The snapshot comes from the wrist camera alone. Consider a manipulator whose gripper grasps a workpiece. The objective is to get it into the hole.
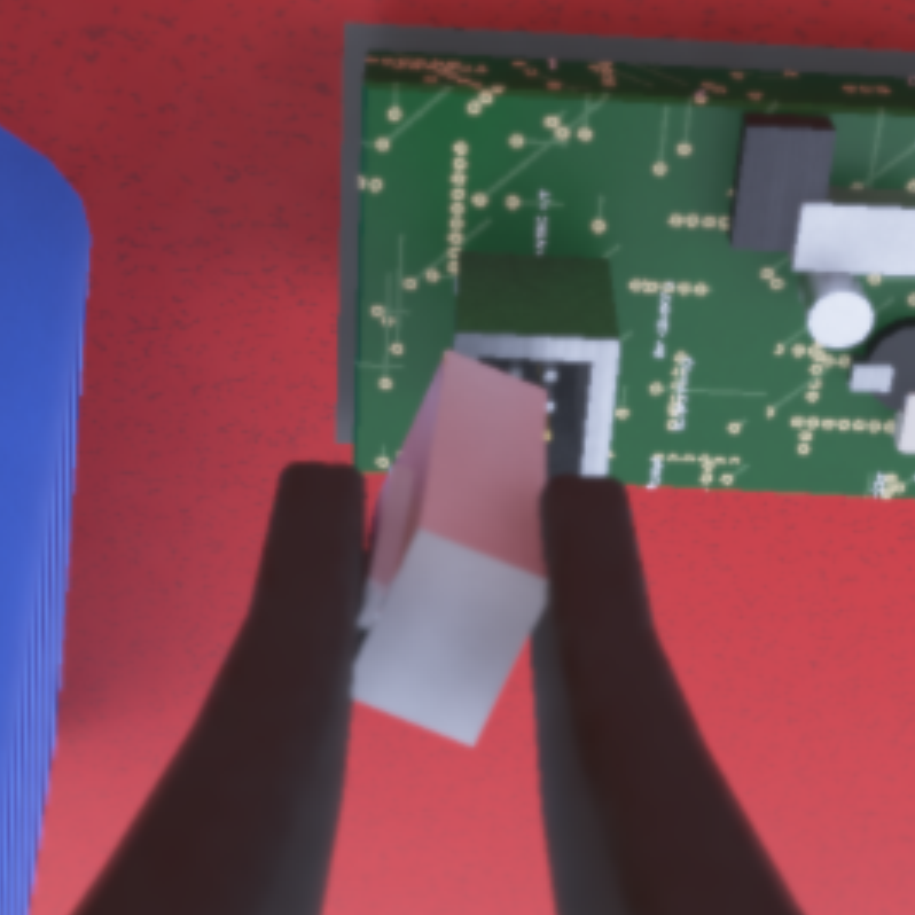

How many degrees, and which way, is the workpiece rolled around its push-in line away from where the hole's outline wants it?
20° clockwise.
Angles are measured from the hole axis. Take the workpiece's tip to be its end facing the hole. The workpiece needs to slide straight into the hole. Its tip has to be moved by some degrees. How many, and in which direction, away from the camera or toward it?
9 degrees, toward the camera.
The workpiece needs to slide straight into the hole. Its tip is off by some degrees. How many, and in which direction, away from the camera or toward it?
9 degrees, away from the camera.
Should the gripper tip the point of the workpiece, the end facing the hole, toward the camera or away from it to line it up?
Toward the camera
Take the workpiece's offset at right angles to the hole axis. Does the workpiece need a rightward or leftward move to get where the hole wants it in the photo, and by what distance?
Rightward, 4.4 mm
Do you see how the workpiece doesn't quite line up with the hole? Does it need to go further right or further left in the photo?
It needs to go further right.
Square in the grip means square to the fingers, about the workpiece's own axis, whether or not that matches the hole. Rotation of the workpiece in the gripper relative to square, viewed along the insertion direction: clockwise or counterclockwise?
Clockwise
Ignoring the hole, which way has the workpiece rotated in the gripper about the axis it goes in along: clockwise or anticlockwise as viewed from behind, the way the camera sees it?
clockwise
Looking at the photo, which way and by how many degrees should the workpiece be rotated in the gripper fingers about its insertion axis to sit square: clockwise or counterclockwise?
counterclockwise, 20°
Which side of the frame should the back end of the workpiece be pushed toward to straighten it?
Right
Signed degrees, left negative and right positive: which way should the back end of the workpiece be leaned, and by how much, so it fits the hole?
+2°
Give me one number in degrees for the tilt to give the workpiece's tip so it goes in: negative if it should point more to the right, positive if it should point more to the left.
+2°
